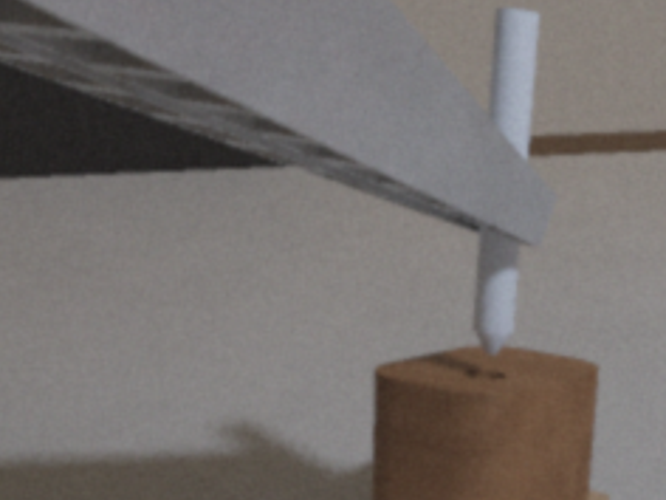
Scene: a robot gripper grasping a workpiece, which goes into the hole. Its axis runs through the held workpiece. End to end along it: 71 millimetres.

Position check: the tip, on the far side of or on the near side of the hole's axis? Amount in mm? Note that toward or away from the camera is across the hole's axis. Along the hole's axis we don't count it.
Can't tell exactly from this view: somewhere between 11 mm to the near side and 2 mm to the far side. A closer look or another angle would help.
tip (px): [490, 353]
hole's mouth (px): [484, 374]
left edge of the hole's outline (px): [461, 373]
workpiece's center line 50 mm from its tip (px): [508, 120]
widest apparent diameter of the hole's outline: 45 px
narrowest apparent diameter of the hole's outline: 9 px
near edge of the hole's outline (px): [484, 379]
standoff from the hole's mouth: 5 mm
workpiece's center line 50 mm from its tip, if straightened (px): [503, 119]
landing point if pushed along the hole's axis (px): [489, 375]
